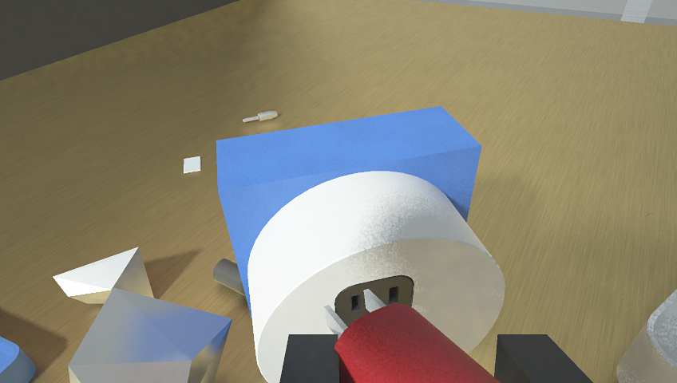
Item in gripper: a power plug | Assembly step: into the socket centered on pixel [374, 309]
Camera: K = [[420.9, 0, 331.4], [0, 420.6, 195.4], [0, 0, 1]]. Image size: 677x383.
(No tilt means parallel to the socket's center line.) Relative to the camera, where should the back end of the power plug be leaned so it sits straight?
Away from the camera

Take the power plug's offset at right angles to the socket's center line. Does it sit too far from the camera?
No.

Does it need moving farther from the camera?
Yes.

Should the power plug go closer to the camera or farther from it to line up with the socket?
Farther

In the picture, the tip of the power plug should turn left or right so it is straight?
right

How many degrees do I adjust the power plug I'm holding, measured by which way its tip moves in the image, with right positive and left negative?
17°

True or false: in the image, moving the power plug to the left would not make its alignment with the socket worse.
False

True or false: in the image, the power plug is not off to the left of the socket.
False

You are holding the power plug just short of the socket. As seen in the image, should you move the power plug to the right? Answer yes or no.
Yes
